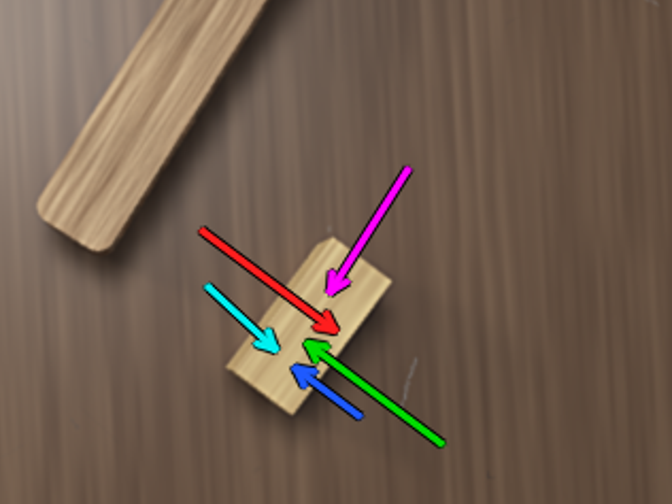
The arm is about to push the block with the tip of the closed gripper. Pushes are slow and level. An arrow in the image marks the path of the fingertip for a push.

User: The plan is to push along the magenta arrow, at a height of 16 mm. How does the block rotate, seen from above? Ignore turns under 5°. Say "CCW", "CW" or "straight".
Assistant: straight

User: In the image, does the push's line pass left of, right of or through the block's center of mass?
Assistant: Through it

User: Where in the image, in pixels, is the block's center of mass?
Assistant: [305, 326]

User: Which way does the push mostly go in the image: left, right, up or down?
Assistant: down

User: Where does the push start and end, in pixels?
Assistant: From [407, 169] to [330, 291]
